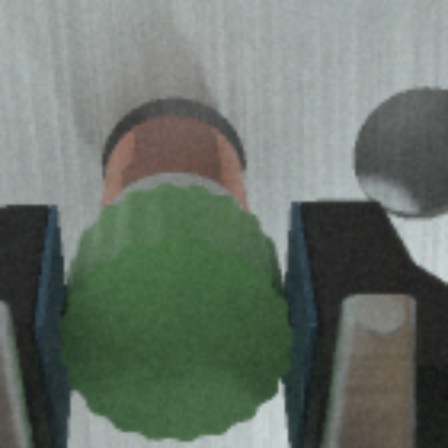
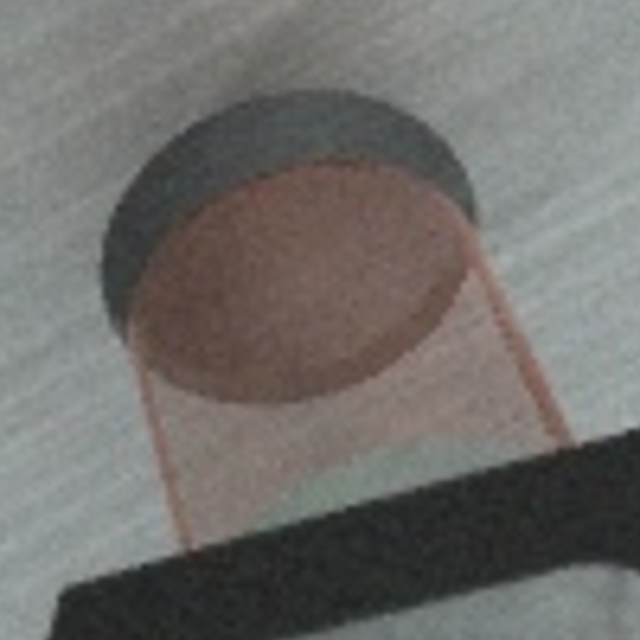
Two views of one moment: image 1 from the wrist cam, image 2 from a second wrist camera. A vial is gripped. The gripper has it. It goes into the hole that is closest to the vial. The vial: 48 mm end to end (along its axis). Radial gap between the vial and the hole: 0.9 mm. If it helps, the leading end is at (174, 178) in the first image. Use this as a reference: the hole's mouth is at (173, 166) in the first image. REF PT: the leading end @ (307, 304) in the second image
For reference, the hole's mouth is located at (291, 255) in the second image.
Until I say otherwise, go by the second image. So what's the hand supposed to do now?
It's lined up and straight, so guide it straight in.
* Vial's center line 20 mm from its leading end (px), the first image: (174, 235)
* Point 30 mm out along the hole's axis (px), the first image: (175, 252)
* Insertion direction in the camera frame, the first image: [-0.02, -0.46, 0.89]
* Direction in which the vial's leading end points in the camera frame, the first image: [-0.02, -0.46, 0.89]
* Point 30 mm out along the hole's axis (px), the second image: (426, 633)
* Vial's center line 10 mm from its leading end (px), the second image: (348, 420)
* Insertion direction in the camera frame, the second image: [-0.28, -0.71, 0.65]
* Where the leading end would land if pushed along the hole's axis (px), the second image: (290, 256)
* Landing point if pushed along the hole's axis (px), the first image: (173, 167)
